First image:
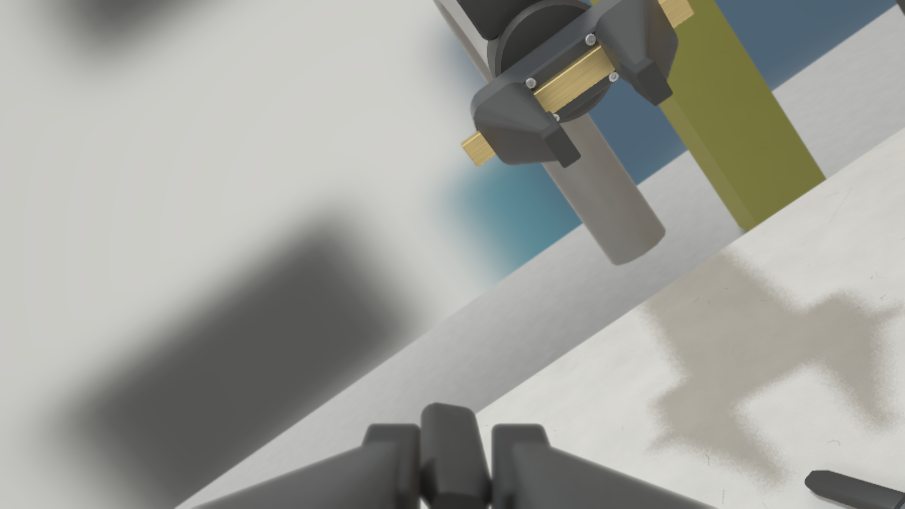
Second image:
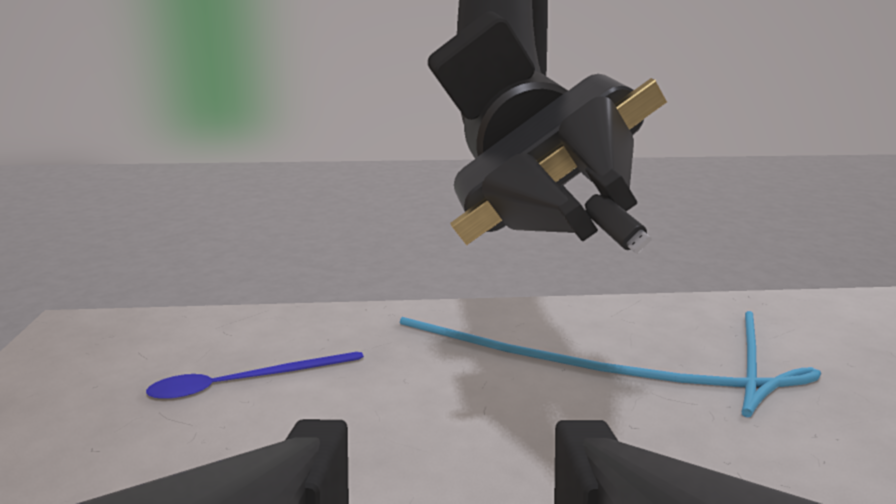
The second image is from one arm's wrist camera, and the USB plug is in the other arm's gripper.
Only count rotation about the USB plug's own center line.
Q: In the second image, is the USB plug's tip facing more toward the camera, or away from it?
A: toward

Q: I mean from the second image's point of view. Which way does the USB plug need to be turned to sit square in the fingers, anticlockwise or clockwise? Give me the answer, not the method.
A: clockwise

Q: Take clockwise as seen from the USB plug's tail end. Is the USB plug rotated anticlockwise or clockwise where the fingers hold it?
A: clockwise
